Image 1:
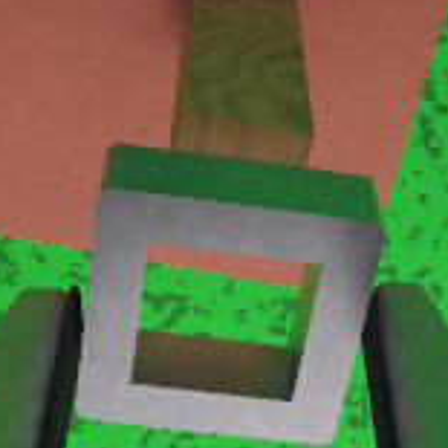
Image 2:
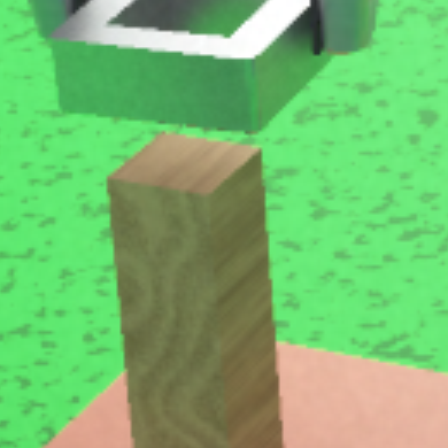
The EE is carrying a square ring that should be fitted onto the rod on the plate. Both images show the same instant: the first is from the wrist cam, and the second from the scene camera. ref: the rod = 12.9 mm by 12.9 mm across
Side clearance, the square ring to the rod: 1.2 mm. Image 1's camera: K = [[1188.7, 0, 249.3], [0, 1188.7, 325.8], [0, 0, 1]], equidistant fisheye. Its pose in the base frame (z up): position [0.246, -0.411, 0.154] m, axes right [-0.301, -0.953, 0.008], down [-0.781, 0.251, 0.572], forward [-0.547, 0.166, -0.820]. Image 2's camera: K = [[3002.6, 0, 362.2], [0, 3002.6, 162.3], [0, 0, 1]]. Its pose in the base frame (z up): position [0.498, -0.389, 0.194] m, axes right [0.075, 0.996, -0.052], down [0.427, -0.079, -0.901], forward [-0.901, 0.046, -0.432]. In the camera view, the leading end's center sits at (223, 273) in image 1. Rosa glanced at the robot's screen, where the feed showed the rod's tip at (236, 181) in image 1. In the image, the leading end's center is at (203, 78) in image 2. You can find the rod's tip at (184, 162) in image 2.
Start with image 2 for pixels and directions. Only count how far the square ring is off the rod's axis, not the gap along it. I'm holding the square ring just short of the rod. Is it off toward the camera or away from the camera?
It's off away from the camera.
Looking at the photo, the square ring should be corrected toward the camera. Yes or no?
Yes
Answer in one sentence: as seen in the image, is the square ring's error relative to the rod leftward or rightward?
Its error is rightward.
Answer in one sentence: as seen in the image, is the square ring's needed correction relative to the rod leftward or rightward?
Its needed correction is leftward.
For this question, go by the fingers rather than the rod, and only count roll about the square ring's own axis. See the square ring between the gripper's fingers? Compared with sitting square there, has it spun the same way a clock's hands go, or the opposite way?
It has spun the same way as a clock's hands, by 9.8°.
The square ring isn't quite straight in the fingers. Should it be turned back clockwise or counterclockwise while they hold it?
It should be turned back counterclockwise, 9.8 degrees.
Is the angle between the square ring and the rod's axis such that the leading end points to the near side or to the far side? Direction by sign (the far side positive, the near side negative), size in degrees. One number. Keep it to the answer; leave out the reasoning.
0.2
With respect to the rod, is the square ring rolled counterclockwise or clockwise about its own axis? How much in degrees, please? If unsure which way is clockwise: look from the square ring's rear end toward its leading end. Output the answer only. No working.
counterclockwise, 3.2°
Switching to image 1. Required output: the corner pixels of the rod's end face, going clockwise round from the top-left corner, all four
(184, 111), (314, 137), (284, 247), (160, 225)
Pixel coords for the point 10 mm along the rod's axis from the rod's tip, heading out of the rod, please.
(235, 232)
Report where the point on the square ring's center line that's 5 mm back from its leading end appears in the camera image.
(223, 301)
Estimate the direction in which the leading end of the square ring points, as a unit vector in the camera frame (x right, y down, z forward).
[-0.02, -0.57, 0.82]
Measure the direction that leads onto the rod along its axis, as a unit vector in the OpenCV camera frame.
[-0.01, -0.57, 0.82]
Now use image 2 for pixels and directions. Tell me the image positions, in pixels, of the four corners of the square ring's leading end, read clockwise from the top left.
(55, 112), (153, 25), (348, 45), (259, 136)
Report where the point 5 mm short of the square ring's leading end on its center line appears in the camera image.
(199, 37)
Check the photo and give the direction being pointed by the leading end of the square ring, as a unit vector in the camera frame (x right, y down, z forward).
[0.07, 0.90, 0.44]
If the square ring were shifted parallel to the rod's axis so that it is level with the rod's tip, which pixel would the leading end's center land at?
(209, 141)
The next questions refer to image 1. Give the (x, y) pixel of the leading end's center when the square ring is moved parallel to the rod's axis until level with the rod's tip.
(224, 231)
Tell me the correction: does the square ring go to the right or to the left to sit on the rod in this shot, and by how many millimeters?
To the right, 1 millimeter
